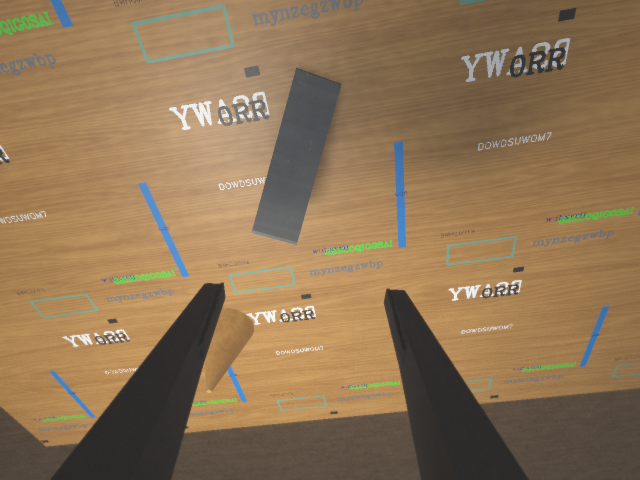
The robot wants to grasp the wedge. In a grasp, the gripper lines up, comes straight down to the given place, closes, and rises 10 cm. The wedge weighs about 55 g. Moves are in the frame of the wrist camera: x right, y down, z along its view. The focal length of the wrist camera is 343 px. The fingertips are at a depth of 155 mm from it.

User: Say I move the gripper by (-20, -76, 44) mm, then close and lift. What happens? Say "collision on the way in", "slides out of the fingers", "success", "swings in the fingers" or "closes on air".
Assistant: slides out of the fingers

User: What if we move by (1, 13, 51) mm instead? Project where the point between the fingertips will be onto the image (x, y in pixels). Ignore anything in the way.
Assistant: (310, 300)

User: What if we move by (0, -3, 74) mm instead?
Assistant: (310, 270)

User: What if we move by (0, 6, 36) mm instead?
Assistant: (308, 292)

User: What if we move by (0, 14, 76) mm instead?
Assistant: (311, 296)
